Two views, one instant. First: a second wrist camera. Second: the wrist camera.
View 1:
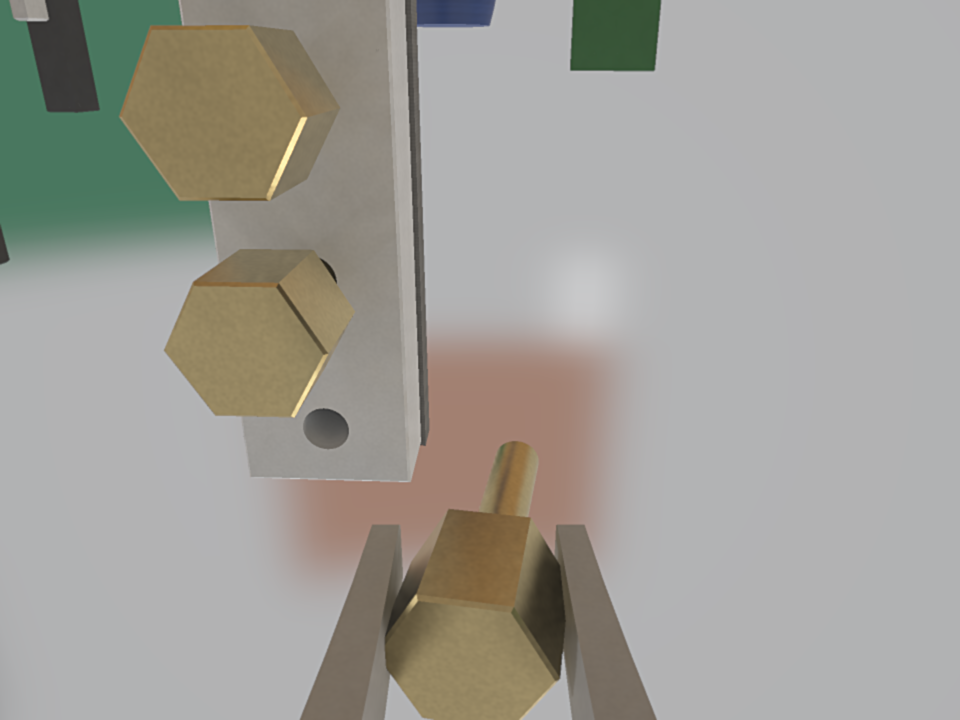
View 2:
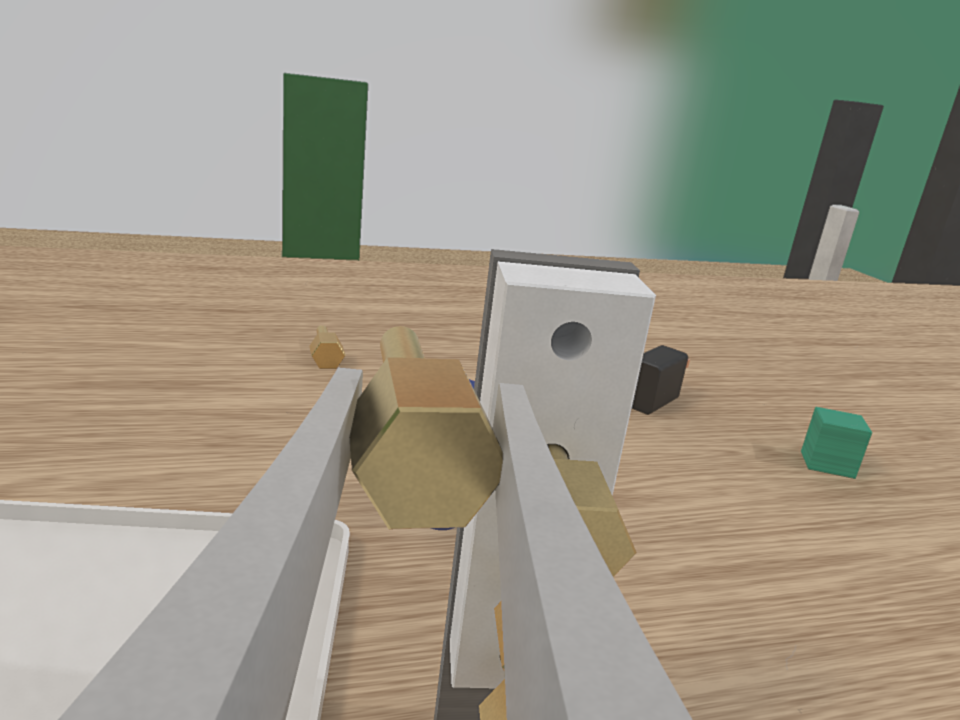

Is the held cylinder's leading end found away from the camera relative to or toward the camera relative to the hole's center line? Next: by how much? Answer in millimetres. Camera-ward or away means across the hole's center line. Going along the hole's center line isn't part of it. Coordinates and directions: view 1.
toward, 9.8 mm
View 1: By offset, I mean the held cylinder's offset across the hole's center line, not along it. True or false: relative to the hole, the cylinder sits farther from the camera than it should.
False
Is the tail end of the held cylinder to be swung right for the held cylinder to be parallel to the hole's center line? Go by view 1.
yes
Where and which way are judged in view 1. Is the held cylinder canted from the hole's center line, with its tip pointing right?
yes
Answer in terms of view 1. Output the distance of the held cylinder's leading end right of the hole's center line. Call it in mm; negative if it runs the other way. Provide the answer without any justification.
37.5
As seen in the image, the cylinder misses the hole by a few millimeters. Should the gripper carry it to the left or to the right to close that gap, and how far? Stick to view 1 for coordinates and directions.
To the left, 37.5 mm
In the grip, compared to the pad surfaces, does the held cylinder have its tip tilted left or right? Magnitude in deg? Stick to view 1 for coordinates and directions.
right, 10.2°
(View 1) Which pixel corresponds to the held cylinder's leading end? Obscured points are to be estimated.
[517, 459]
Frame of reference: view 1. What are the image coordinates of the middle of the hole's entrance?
[325, 429]
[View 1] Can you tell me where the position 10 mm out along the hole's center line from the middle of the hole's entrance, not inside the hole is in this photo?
[313, 454]
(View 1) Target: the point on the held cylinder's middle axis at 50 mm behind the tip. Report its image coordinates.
[465, 664]
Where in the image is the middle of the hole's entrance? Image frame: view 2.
[571, 341]
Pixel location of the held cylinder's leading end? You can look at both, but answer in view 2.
[399, 344]
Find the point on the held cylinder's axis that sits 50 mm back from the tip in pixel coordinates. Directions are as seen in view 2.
[433, 469]
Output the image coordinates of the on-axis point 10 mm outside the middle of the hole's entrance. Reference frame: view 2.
[580, 357]
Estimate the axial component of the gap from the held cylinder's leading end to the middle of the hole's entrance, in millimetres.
10.0 mm
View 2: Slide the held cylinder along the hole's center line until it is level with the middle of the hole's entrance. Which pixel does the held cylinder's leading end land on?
[400, 327]
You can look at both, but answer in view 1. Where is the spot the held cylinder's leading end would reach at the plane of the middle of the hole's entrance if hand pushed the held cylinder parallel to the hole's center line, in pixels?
[517, 433]
